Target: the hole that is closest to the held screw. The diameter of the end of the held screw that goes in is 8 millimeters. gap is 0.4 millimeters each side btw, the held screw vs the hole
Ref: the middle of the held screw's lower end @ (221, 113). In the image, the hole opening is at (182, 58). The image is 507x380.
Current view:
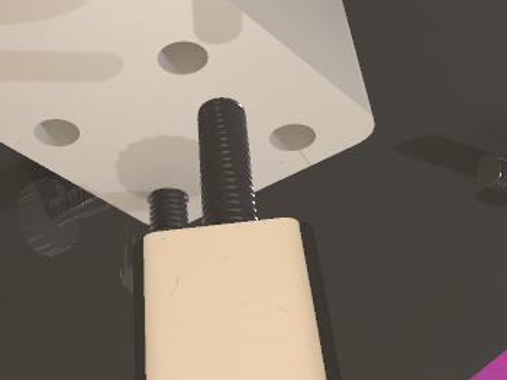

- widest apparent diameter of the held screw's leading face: 47 px
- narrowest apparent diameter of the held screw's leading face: 33 px
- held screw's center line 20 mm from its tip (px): (229, 215)
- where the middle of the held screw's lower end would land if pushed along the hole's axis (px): (216, 64)

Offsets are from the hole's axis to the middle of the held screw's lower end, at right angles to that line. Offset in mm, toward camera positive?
-2.2 mm

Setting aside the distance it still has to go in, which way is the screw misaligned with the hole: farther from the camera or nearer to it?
Farther

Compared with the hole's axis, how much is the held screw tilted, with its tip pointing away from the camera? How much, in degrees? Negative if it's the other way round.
7.5

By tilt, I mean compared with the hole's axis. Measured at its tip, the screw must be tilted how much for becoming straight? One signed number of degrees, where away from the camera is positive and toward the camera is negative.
-7.5°

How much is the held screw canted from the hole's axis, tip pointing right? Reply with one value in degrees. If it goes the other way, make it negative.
1.2
